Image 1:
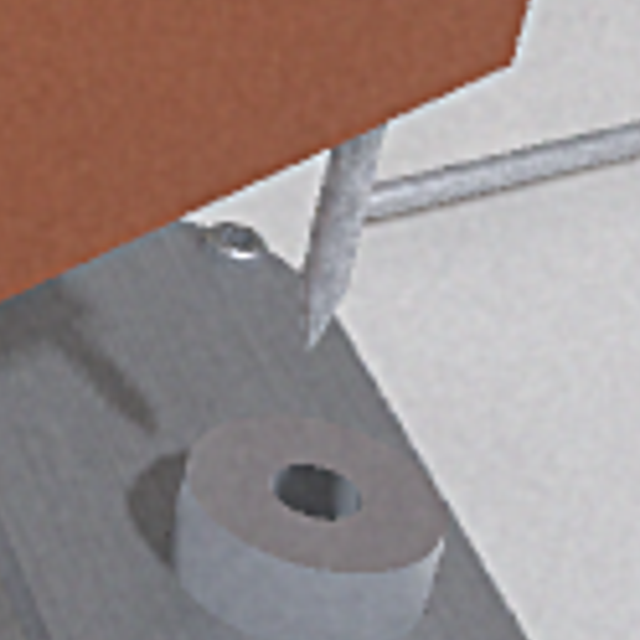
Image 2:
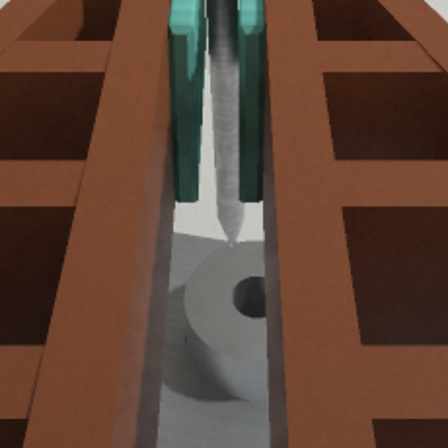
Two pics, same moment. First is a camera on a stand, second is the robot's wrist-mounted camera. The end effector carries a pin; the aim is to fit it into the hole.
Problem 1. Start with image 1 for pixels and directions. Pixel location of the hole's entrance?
(316, 492)
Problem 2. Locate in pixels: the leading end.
(308, 348)
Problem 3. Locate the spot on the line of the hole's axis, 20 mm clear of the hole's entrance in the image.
(395, 194)
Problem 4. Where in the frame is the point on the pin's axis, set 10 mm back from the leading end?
(344, 195)
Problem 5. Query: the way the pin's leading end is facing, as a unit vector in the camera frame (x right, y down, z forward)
[-0.12, 0.88, 0.45]
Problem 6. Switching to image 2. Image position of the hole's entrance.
(257, 296)
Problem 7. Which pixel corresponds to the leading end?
(232, 245)
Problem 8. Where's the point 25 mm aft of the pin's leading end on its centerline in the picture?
(223, 33)
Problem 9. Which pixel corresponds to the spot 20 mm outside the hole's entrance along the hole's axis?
(259, 145)
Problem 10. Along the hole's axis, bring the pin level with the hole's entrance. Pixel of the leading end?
(232, 306)
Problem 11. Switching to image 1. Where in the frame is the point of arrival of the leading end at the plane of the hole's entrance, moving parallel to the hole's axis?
(277, 468)
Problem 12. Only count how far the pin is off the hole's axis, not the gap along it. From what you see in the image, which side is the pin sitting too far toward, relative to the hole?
The left
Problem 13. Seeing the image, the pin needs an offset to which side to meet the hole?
The right
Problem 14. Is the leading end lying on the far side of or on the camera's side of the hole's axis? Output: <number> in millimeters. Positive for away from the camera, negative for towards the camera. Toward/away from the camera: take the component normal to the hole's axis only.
1
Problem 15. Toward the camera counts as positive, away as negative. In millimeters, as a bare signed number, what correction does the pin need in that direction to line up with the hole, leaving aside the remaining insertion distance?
1
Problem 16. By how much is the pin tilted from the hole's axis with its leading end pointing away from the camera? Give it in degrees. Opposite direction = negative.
-1
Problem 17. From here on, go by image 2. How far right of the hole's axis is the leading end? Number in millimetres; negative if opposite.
-3
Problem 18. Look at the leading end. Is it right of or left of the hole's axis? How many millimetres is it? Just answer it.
left, 3 mm
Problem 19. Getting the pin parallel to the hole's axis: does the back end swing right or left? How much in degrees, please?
right, 2 degrees
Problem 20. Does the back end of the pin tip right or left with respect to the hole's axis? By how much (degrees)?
left, 2 degrees
